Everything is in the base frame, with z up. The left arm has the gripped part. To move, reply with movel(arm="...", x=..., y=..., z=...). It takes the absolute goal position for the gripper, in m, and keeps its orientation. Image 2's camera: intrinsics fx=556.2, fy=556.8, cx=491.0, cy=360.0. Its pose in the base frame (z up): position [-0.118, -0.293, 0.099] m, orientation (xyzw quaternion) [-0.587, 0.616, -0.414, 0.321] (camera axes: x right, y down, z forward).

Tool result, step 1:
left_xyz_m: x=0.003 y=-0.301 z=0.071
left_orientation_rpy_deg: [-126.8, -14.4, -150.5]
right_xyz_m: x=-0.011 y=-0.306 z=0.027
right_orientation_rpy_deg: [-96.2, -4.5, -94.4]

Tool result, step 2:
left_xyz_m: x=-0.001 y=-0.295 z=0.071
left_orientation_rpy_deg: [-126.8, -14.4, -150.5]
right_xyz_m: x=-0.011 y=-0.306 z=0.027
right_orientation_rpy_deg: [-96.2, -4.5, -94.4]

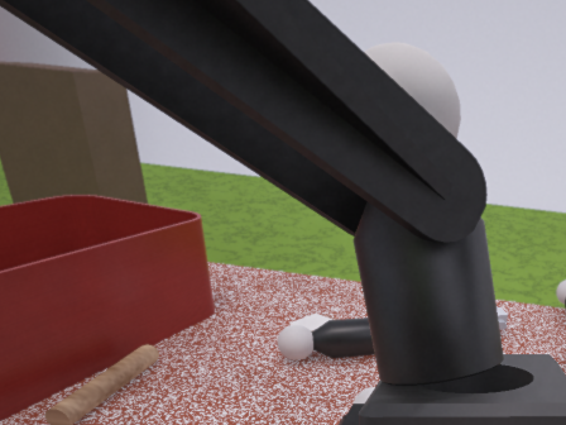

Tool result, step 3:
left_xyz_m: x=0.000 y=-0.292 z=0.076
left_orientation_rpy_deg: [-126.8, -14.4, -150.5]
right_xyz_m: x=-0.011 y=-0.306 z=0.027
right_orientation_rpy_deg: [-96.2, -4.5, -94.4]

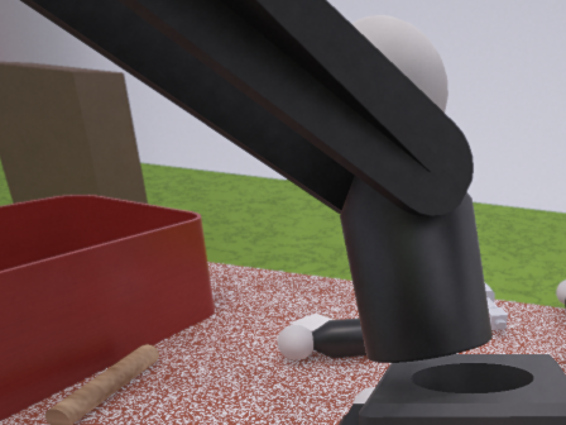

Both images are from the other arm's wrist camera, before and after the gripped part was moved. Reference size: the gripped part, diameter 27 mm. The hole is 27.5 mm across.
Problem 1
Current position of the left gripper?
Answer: x=0.000 y=-0.292 z=0.076
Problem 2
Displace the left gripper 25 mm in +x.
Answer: movel(arm="left", x=0.025, y=-0.292, z=0.076)
